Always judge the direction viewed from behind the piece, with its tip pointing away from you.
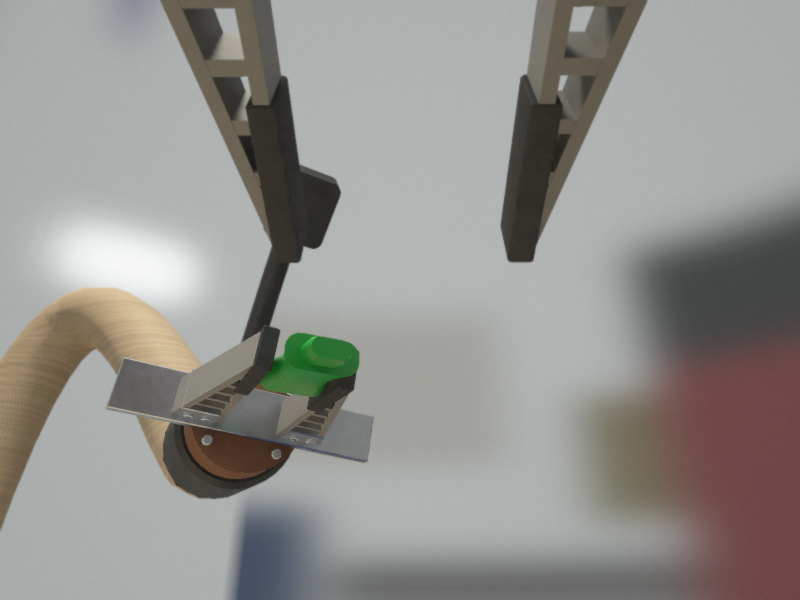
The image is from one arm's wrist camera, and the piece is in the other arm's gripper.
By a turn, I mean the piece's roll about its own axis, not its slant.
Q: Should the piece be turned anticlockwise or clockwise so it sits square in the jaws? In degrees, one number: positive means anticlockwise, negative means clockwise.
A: 5.4
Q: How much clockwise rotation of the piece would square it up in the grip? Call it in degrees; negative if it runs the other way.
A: -5.4
